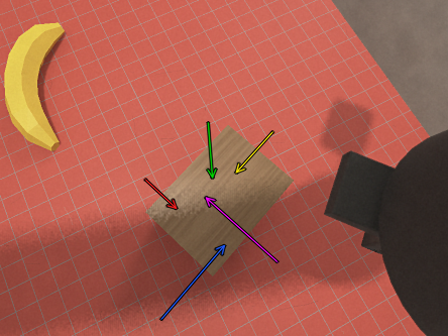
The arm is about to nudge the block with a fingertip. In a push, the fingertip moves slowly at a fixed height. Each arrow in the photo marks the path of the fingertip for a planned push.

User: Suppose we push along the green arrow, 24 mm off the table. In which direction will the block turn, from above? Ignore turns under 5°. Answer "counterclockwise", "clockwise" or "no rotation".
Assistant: clockwise
